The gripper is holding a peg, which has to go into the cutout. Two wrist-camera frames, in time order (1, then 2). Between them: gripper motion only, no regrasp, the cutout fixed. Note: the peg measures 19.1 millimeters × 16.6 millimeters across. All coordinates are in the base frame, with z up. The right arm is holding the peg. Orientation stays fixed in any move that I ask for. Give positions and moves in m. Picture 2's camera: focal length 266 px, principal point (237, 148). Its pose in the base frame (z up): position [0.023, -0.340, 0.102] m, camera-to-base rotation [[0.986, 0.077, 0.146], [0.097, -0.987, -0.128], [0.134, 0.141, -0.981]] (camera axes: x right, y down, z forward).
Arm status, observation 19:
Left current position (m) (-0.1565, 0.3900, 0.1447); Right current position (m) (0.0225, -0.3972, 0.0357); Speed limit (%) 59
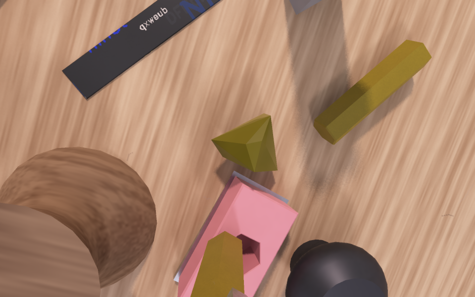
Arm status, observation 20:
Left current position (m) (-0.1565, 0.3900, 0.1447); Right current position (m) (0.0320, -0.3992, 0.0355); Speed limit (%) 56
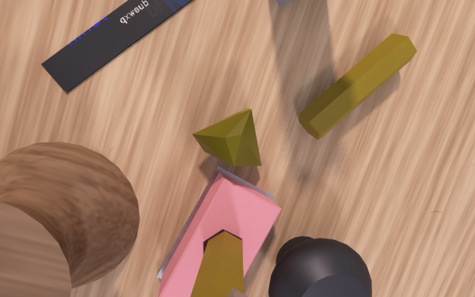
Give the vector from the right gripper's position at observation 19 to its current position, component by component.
(0.0095, -0.0020, -0.0002)
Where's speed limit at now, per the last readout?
56%
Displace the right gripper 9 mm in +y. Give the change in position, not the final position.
(0.0000, 0.0090, 0.0000)
